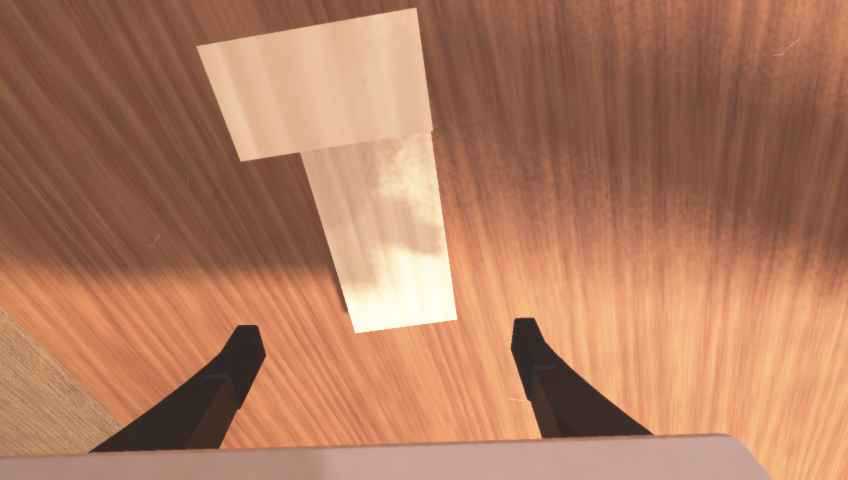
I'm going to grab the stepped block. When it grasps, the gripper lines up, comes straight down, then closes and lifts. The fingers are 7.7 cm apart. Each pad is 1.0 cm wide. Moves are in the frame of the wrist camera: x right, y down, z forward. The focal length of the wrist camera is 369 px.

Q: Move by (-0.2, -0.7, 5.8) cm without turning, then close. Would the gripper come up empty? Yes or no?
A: No

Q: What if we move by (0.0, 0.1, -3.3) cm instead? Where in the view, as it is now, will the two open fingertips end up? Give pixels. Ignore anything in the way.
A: (197, 387) and (546, 377)
